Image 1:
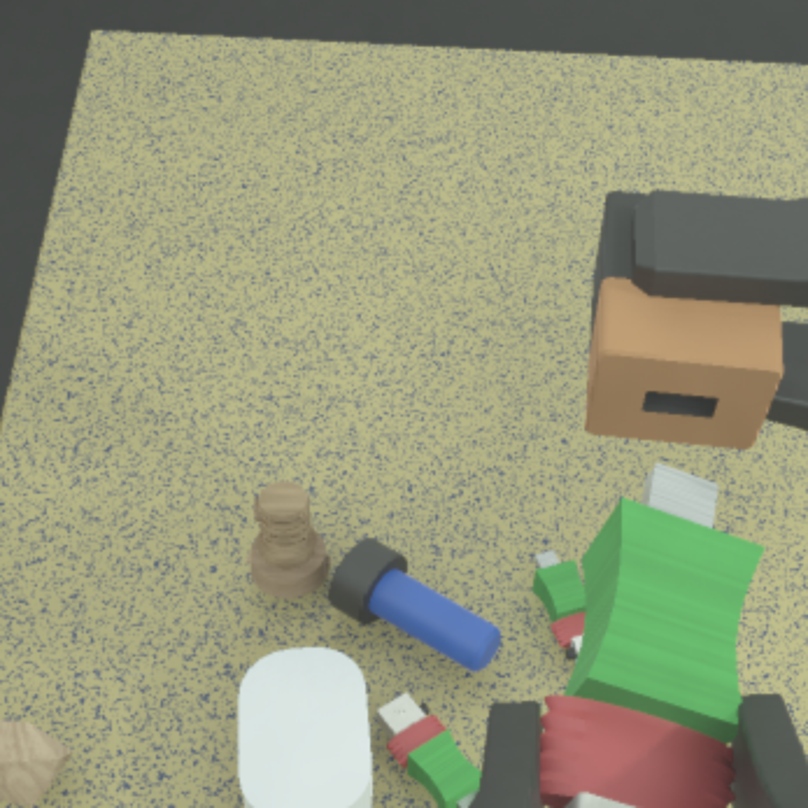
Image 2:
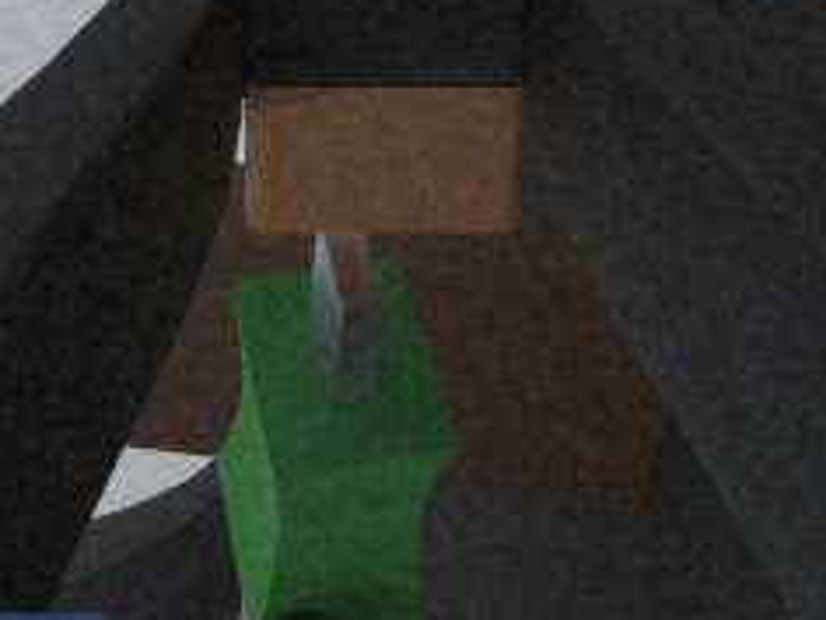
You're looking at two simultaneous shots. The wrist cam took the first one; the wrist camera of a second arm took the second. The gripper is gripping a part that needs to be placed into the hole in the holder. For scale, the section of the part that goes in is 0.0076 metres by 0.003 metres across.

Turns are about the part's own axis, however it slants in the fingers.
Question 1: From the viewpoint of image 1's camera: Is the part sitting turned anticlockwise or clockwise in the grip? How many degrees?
clockwise, 20 deg

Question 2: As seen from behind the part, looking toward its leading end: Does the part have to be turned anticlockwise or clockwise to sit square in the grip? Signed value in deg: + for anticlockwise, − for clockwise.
20

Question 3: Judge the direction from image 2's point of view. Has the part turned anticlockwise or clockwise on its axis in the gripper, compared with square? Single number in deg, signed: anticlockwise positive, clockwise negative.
20

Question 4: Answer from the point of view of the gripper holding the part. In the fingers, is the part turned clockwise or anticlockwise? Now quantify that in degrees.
clockwise, 20 deg
